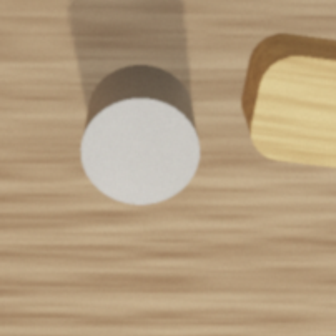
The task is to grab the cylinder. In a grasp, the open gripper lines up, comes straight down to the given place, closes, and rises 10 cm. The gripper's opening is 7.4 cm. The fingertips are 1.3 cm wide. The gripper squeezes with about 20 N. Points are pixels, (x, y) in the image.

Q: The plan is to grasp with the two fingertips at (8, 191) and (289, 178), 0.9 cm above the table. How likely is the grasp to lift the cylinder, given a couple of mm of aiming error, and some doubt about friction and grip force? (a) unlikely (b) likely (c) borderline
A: c
